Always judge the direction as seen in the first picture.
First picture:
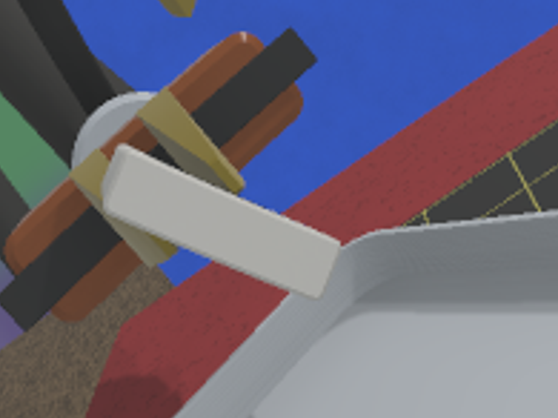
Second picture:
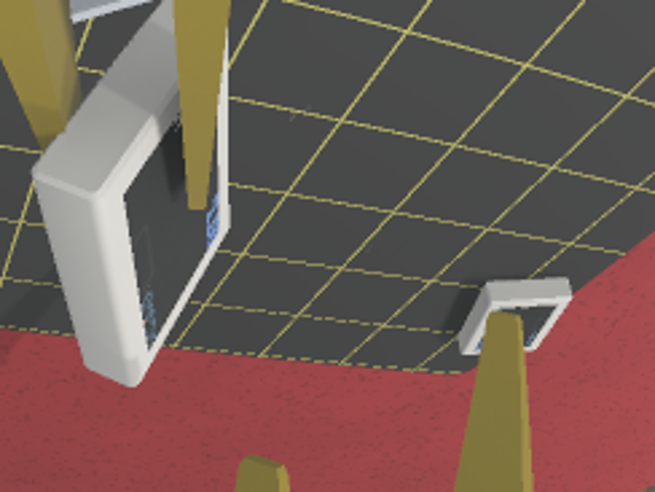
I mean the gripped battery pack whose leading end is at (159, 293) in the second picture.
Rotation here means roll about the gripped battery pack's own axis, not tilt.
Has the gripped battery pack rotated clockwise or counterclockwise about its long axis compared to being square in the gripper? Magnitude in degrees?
25° counterclockwise
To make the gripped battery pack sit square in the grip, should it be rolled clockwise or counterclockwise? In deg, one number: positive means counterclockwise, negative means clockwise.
-25
